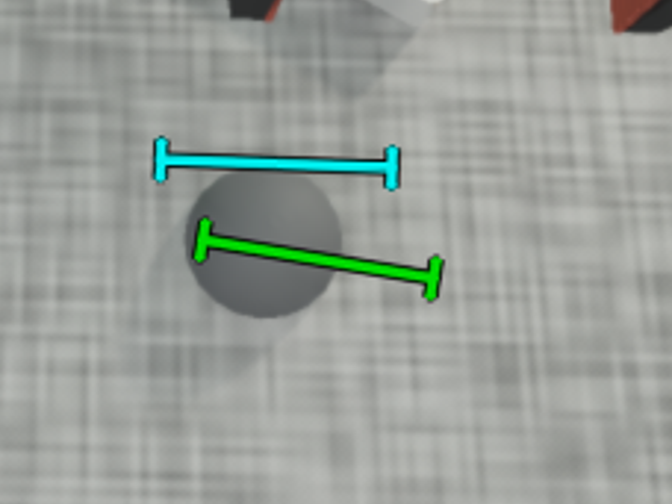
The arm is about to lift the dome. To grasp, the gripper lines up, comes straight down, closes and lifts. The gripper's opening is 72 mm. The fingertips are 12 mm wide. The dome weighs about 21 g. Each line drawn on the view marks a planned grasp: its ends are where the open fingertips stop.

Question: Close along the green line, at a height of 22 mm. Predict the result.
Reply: It slips out of the fingers as they lift.
